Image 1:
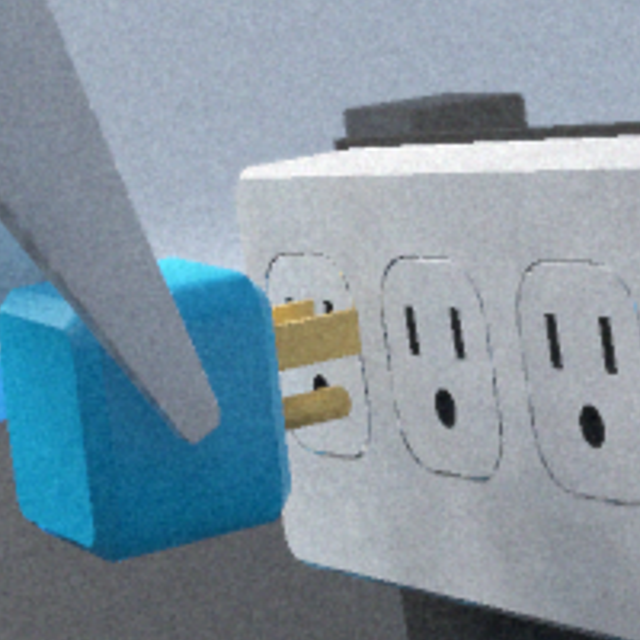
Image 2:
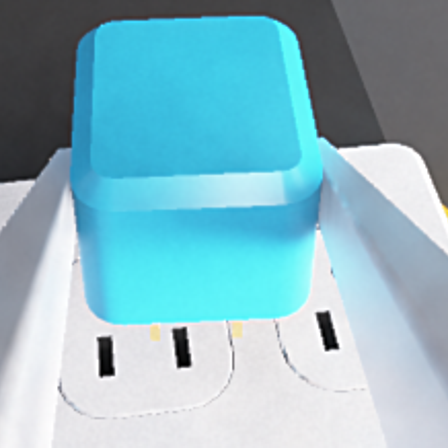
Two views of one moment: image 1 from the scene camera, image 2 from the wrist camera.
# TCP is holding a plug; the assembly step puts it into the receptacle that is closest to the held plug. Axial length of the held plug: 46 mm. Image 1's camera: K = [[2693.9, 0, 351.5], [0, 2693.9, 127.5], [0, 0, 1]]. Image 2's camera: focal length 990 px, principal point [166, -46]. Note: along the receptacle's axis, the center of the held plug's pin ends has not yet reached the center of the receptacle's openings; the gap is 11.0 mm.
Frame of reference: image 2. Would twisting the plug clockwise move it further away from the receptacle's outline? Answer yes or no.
Yes

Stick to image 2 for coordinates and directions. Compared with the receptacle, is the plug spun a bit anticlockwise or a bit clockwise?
clockwise

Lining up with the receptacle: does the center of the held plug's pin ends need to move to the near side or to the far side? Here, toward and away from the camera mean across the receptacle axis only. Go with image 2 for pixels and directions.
far side
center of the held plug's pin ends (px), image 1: [340, 360]
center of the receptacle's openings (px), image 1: [439, 367]
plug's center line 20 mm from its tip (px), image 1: [215, 388]
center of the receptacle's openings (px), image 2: [141, 324]
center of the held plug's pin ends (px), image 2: [193, 294]
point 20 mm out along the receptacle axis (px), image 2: [136, 251]
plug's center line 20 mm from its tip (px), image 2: [192, 215]
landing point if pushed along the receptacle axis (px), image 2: [193, 333]
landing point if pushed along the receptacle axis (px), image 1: [406, 345]
